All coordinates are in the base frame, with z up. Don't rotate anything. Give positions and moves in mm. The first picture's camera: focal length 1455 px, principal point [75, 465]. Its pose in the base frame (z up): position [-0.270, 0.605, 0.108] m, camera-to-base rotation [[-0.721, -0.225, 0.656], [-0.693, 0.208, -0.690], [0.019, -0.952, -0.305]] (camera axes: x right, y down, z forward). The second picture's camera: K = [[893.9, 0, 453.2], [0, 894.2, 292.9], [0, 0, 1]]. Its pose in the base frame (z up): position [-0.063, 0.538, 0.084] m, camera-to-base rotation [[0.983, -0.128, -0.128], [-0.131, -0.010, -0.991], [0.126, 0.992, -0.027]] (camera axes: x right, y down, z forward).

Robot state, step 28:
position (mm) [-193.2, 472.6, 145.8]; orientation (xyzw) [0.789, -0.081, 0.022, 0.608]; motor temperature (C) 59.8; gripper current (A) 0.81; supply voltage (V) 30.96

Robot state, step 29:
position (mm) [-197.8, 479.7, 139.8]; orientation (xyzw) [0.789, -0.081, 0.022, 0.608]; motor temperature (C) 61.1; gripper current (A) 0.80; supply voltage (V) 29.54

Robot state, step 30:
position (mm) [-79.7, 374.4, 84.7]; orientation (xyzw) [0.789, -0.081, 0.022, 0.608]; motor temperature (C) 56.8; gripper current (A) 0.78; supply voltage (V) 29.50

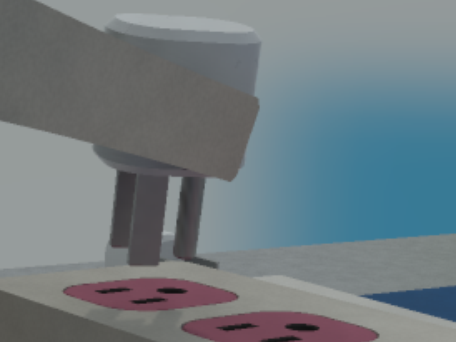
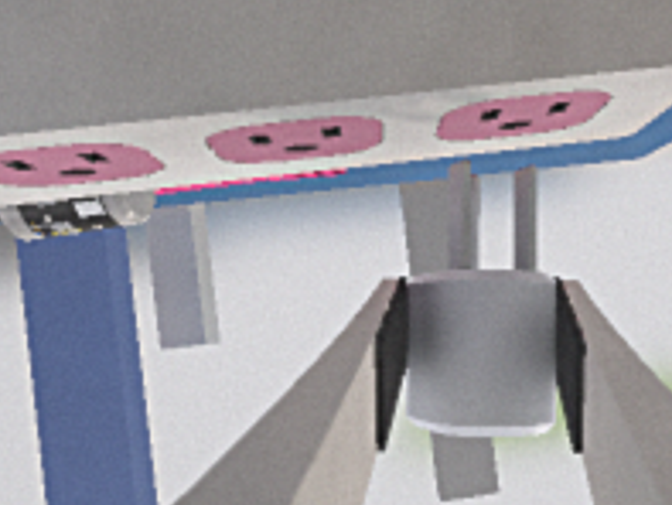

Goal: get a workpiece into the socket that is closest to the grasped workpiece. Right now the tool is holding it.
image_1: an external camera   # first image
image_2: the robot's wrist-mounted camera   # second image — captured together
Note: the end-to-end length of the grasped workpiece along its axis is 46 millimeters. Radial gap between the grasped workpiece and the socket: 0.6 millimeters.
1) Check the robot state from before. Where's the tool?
[-79.7, 374.4, 84.7]

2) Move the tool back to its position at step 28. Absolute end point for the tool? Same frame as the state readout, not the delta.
[-193.2, 472.6, 145.8]
